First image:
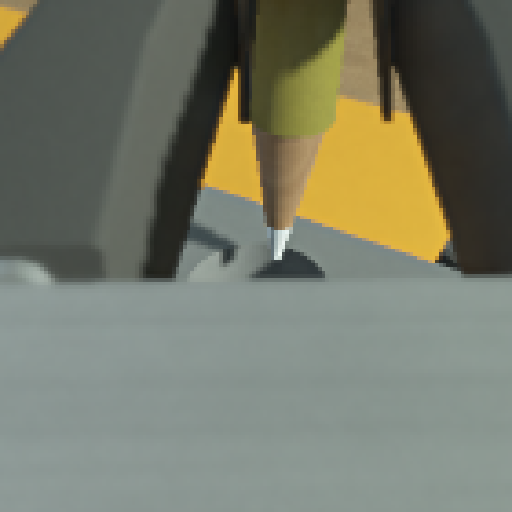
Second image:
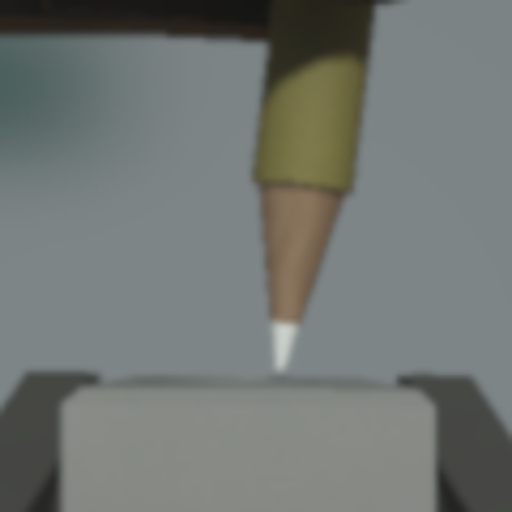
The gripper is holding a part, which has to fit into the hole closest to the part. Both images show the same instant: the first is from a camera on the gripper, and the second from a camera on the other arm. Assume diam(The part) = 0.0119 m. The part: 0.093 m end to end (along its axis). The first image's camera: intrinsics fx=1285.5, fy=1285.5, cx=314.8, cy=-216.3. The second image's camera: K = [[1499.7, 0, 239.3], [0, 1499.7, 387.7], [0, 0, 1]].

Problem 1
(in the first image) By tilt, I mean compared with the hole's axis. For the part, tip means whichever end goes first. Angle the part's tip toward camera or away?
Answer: away
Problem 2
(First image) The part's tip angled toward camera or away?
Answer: toward
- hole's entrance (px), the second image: [231, 378]
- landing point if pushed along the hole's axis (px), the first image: [275, 265]
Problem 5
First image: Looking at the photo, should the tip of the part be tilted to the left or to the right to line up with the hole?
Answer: To the right.
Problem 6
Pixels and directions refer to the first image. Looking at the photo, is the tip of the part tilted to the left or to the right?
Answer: To the left.
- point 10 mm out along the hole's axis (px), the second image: [232, 292]
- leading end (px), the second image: [280, 368]
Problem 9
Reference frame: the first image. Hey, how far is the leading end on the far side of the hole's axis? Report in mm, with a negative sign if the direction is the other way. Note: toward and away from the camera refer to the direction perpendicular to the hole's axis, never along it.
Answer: 5.1
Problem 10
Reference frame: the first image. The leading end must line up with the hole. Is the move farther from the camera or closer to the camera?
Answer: closer
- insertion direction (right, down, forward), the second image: [-0.01, 1.00, 0.02]
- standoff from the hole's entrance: 1.2 mm
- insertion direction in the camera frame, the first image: [-0.02, 0.95, 0.33]
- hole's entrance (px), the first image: [257, 292]
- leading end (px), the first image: [275, 257]
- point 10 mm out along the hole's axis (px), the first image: [257, 227]
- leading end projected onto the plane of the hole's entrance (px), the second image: [279, 379]
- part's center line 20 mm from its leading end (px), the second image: [301, 196]
